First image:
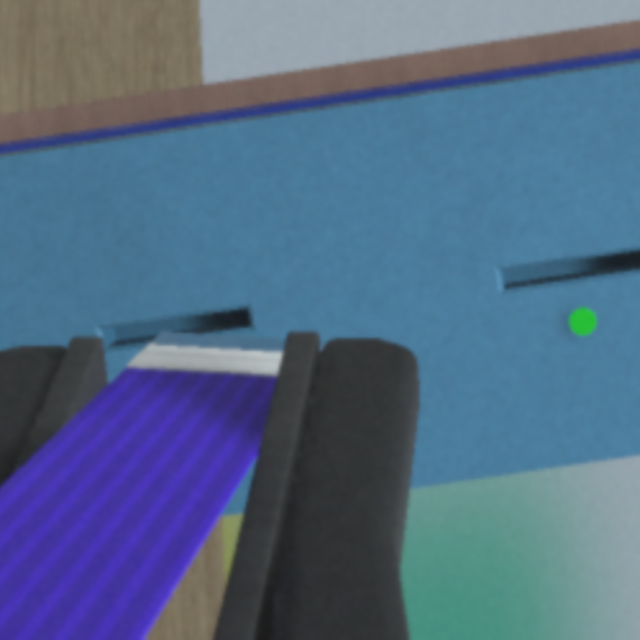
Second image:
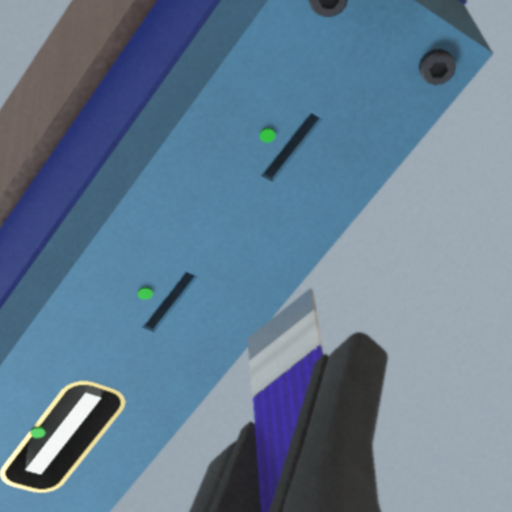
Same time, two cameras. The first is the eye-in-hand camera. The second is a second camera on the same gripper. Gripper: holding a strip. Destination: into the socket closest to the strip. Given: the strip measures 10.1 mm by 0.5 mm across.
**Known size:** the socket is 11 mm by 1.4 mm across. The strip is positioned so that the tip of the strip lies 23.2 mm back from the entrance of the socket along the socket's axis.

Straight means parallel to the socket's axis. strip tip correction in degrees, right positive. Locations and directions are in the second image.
-2.0
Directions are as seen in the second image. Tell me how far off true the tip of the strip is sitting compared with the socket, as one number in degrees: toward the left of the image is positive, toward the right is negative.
-2.0°
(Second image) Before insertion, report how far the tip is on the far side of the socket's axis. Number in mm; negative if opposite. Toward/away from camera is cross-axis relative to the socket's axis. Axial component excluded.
8
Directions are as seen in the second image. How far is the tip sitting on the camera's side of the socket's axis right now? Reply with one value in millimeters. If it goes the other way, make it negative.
-8
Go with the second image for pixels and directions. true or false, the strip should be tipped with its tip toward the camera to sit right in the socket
true
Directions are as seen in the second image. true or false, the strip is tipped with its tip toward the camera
false
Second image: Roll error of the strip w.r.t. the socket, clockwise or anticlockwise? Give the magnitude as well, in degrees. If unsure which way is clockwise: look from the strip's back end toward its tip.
Clockwise, 11.9°
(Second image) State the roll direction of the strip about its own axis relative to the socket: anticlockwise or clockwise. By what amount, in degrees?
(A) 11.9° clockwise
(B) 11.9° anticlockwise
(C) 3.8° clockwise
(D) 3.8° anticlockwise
A
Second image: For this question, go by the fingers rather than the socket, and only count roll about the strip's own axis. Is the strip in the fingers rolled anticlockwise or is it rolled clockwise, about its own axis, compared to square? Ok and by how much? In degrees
Clockwise, 4.9°
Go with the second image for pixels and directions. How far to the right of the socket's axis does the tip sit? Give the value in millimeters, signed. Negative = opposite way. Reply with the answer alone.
-5
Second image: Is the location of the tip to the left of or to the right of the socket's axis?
Left
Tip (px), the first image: x=242, y=340
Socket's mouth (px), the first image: x=175, y=328
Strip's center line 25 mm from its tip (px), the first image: x=160, y=440
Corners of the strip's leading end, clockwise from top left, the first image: x=162, y=331, x=324, y=341, x=323, y=349, x=161, y=339
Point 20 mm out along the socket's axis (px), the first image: x=109, y=375
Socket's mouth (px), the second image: x=291, y=147
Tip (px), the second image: x=280, y=314
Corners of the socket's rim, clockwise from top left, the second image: x=311, y=113, x=320, y=118, x=272, y=179, x=263, y=175
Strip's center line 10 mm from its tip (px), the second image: x=286, y=372
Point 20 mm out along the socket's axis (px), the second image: x=312, y=237
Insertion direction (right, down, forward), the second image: [-0.27, -0.58, 0.77]
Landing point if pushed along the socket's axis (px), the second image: x=260, y=202
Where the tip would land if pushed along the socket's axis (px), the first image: x=298, y=291
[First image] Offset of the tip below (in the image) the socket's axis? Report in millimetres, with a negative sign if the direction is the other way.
-3
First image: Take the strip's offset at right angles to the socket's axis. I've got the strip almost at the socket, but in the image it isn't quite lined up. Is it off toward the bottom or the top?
top
